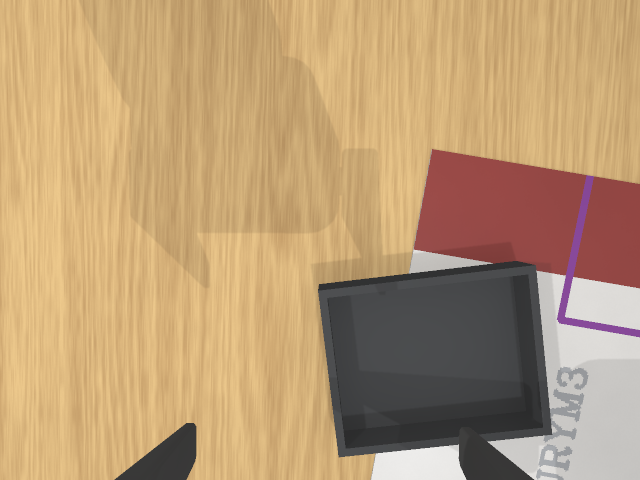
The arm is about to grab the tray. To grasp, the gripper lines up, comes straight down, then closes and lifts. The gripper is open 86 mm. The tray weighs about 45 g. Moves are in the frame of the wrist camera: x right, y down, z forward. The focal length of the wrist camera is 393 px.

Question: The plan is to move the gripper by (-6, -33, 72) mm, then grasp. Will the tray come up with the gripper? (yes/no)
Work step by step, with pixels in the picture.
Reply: Open fingertips: (228, 305) and (397, 306)
Their height above the table: 9 mm
Way in: clear.
The fingers overlap it by 10 mm from their tips.
Width at the pads: 5 mm
Once gripped, the pads press on it head-on.
Weight: about 45 g
Center of mass: (428, 353), 60 mm horizontally from the middle of where it's gripped
The pads can hold that.
Answer: yes

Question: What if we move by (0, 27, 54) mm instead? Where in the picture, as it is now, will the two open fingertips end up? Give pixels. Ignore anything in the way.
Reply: (233, 439) and (417, 441)

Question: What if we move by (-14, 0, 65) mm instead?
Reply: (208, 373) and (382, 375)

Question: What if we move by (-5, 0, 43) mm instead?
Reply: (215, 390) and (412, 393)

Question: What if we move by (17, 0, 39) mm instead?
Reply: (263, 394) and (465, 397)

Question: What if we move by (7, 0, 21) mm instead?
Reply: (231, 413) and (458, 416)

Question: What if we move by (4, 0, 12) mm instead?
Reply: (218, 423) and (458, 427)
